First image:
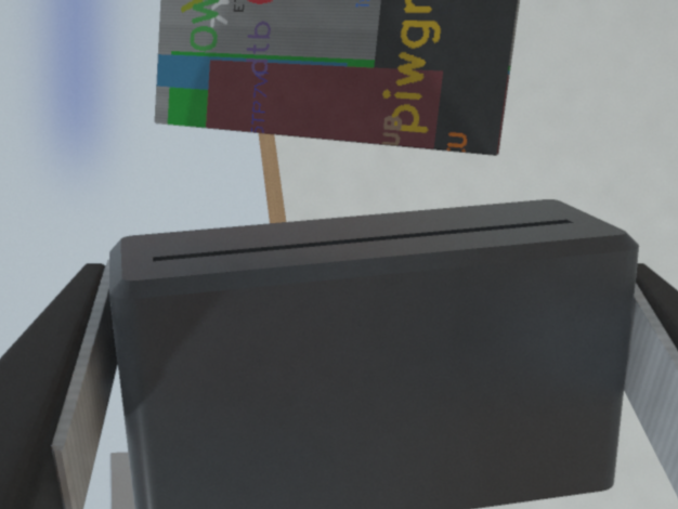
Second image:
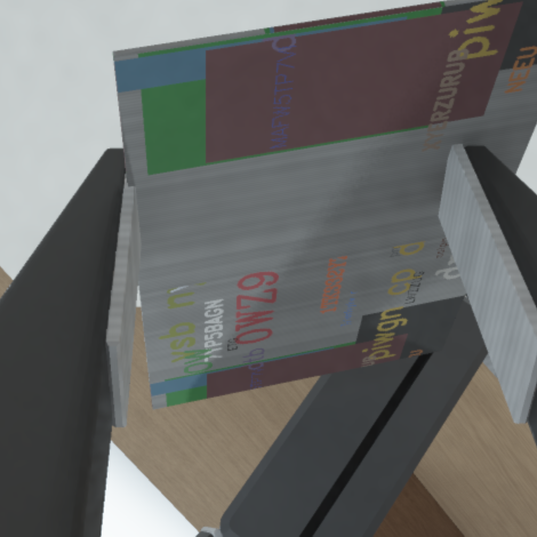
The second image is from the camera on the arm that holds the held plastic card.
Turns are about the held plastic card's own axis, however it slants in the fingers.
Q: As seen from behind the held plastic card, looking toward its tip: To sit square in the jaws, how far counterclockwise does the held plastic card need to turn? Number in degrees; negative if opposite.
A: -12

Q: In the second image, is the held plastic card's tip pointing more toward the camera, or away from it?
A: away
